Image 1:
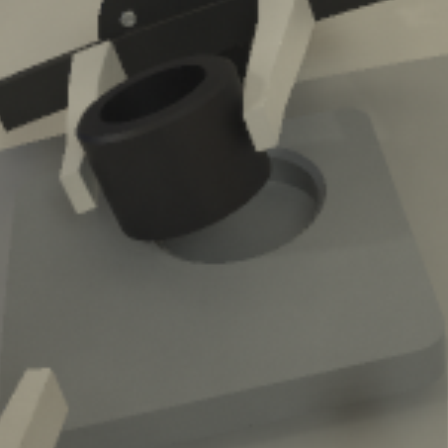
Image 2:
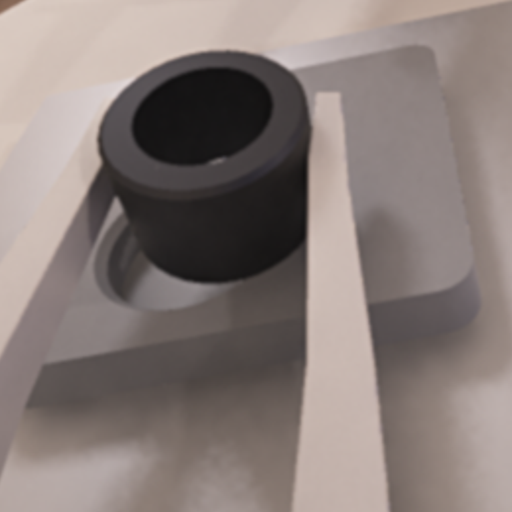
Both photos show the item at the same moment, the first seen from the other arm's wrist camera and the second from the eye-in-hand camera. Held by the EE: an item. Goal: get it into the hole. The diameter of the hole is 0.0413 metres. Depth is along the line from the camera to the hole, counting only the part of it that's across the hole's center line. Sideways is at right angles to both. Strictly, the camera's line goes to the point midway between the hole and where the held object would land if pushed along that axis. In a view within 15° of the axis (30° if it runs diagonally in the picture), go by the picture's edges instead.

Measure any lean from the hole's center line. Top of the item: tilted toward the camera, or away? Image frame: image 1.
Away

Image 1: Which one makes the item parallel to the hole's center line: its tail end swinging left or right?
Right

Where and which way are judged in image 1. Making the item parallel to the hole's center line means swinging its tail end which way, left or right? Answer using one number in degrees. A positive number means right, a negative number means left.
8
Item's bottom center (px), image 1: (194, 192)
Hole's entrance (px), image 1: (234, 200)
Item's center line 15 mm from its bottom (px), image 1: (171, 139)
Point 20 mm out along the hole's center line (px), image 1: (219, 133)
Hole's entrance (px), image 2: (197, 227)
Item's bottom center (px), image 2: (229, 203)
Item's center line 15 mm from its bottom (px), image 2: (215, 156)
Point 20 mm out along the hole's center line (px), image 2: (163, 156)
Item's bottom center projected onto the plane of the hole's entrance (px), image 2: (236, 220)
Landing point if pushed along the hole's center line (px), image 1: (198, 207)

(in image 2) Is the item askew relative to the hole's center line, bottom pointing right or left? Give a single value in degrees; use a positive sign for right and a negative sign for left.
-4

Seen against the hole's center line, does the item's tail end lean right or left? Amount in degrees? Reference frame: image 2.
Right, 4°

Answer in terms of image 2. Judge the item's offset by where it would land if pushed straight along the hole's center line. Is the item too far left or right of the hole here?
right
